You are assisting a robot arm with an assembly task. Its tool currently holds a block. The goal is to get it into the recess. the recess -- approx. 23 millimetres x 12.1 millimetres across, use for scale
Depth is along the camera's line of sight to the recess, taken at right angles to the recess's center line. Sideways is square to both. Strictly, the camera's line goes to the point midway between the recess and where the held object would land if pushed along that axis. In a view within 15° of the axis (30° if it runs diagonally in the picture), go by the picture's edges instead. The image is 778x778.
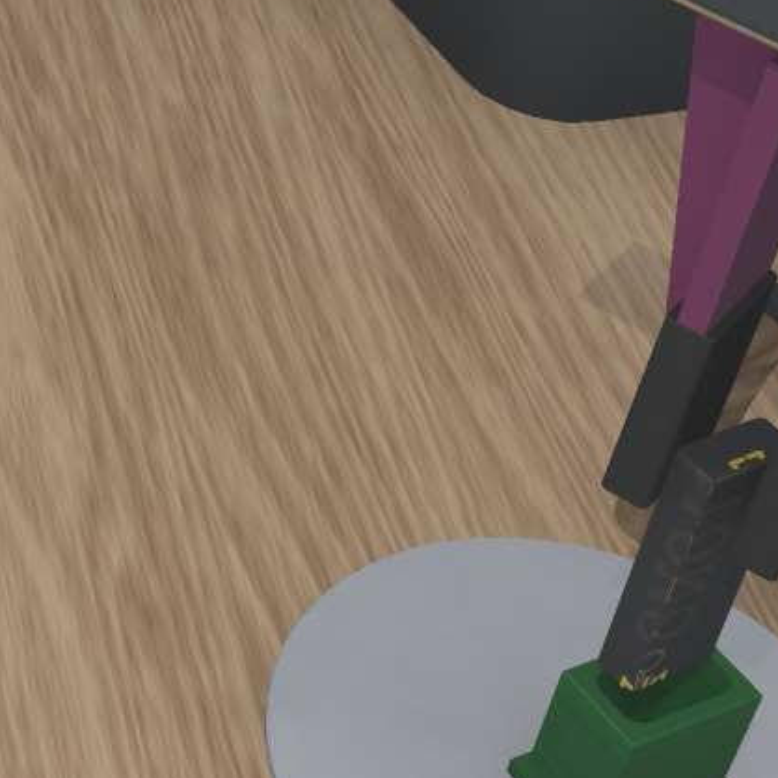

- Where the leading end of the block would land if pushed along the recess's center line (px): (648,672)
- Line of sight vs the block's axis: 48 degrees

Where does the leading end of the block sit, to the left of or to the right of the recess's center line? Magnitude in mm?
2.9 mm left

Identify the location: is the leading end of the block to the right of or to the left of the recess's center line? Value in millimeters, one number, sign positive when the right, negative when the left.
-2.9
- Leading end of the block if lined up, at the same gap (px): (669,669)
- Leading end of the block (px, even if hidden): (654,659)

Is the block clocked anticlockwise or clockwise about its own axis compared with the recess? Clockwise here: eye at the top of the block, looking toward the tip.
Anticlockwise

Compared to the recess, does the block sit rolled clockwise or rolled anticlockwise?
Anticlockwise
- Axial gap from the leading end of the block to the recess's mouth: 3.0 mm
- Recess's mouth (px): (664,681)

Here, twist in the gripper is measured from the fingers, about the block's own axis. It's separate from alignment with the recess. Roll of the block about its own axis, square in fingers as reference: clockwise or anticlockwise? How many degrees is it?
21 degrees clockwise
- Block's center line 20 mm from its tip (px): (689,570)
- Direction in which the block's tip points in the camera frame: [-0.15, 0.76, 0.63]

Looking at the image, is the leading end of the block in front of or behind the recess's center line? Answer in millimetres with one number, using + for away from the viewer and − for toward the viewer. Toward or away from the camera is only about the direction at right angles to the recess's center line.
0.7

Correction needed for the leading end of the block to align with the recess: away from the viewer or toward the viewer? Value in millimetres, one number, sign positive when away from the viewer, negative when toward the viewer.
-0.7
